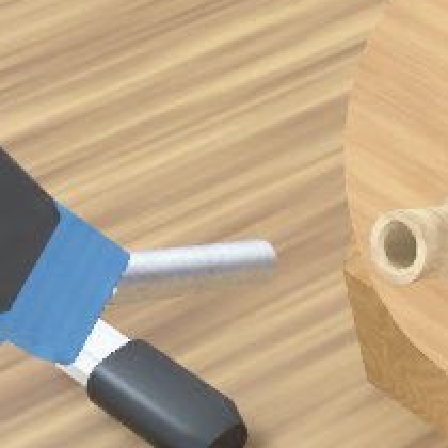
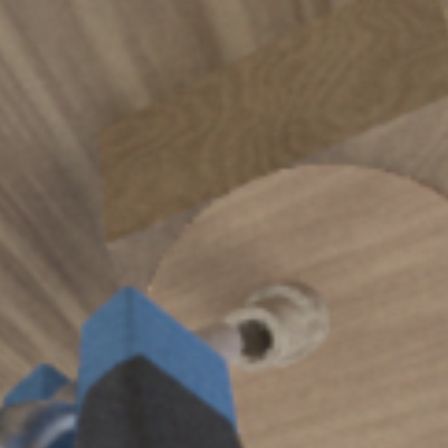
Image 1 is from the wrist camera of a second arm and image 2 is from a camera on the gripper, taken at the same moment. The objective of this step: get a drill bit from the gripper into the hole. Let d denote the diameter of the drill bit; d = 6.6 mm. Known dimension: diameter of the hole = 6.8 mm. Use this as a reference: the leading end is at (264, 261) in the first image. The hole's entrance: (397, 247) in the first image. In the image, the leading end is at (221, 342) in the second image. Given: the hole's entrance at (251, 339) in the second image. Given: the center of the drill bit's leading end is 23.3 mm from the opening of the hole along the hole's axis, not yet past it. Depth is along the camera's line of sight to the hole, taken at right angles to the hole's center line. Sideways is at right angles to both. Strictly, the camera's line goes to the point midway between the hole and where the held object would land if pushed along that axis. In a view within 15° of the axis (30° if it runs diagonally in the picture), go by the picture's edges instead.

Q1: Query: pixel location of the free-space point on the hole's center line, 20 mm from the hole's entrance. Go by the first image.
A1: (302, 258)
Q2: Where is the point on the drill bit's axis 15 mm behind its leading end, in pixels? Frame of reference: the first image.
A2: (180, 271)
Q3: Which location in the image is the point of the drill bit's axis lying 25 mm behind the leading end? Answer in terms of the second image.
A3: (155, 374)
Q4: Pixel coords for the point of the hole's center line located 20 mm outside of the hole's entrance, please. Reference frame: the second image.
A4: (212, 359)
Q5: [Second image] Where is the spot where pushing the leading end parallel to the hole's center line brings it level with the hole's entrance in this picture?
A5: (266, 321)
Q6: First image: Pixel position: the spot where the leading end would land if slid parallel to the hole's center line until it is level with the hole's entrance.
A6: (377, 248)
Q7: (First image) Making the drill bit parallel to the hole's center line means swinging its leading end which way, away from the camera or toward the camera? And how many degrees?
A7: 0 deg
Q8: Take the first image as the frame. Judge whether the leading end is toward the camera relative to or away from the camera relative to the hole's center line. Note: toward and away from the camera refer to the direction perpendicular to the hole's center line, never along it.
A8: Away
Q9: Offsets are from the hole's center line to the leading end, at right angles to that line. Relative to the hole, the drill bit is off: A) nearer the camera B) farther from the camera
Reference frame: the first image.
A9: B
